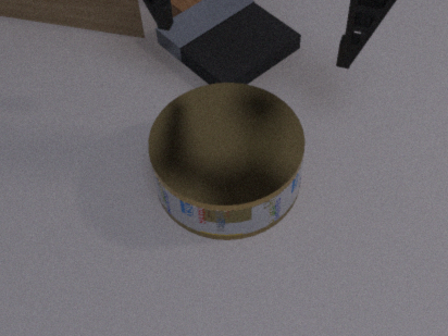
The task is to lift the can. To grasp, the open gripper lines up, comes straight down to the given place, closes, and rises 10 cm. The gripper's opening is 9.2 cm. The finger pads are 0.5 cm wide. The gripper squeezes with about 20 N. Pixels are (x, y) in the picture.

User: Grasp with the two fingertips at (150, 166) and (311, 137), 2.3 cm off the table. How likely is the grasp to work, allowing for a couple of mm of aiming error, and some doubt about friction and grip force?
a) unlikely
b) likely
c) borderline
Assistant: c
